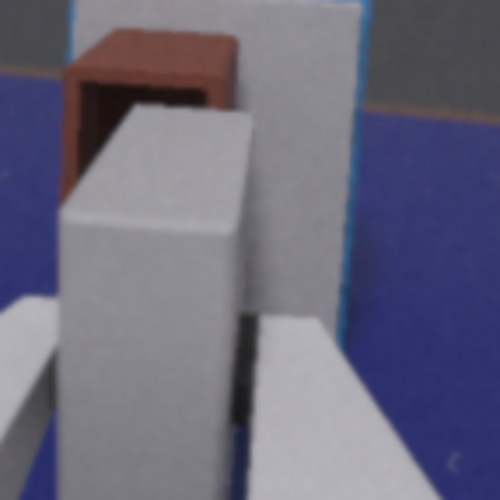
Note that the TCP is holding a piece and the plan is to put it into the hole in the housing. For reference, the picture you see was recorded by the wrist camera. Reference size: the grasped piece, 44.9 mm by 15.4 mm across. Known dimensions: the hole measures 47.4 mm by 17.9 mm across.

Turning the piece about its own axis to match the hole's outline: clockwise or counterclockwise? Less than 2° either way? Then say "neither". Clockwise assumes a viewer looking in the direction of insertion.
neither
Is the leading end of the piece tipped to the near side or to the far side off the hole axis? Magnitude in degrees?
0°
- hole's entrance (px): (136, 250)
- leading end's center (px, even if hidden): (187, 273)
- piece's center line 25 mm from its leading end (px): (169, 341)
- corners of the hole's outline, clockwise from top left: (79, 80), (208, 88), (192, 407), (71, 397)
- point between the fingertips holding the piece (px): (170, 327)
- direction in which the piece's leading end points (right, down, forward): [0.01, -0.13, 0.99]
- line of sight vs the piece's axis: 19°
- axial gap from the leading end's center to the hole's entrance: 8.7 mm
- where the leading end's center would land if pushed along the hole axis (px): (192, 254)
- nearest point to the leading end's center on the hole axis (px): (128, 269)
